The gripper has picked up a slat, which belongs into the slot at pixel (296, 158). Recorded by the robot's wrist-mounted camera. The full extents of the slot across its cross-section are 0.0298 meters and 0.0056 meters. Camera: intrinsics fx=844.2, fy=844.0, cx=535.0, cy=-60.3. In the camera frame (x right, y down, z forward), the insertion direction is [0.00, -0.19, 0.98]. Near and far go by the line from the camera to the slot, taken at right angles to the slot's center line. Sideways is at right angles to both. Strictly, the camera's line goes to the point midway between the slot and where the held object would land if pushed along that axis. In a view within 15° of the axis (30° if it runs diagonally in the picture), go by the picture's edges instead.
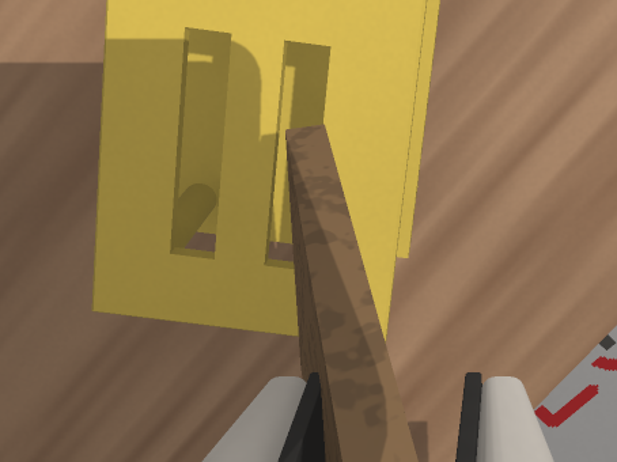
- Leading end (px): (311, 246)
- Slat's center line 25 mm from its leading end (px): (343, 415)
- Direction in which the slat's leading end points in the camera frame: [-0.34, -0.22, 0.91]
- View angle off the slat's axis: 33°
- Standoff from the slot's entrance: 0.013 m
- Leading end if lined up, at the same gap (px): (263, 212)
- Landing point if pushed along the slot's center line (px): (339, 189)
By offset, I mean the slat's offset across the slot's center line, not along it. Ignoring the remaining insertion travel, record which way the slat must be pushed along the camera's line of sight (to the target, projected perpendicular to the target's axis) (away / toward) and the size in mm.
Toward, 1 mm
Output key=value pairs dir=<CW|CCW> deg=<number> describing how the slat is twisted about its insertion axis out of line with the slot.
dir=CCW deg=8
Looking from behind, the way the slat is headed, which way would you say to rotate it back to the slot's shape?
Clockwise.
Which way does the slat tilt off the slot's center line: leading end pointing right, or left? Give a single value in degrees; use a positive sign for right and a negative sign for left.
-19
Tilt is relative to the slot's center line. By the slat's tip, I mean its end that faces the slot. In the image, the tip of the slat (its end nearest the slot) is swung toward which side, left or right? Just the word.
left
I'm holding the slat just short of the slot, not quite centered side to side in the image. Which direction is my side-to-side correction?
Leftward.
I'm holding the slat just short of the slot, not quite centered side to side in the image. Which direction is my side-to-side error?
Rightward.
